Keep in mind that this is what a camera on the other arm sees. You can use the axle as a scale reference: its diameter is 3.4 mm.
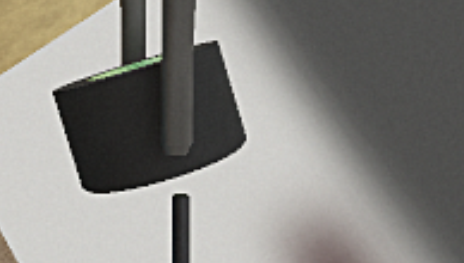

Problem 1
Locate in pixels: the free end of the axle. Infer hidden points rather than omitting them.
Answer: (180, 195)
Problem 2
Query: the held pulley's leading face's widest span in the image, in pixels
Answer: 171 px
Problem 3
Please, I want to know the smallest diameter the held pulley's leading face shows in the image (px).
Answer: 30 px
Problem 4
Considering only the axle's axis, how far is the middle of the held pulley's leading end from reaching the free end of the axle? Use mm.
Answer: 5.2 mm
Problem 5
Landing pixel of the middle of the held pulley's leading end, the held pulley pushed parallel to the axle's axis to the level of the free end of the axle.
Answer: (165, 191)
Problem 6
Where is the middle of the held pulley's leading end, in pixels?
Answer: (165, 164)
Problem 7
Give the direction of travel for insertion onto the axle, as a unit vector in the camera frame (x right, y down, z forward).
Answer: [0.01, 1.00, 0.05]
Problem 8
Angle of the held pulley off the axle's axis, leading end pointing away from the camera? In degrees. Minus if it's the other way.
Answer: 1
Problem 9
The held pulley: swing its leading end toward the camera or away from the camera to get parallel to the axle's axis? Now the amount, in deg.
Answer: toward, 1°
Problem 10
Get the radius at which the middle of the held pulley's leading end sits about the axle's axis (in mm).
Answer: 4.8 mm
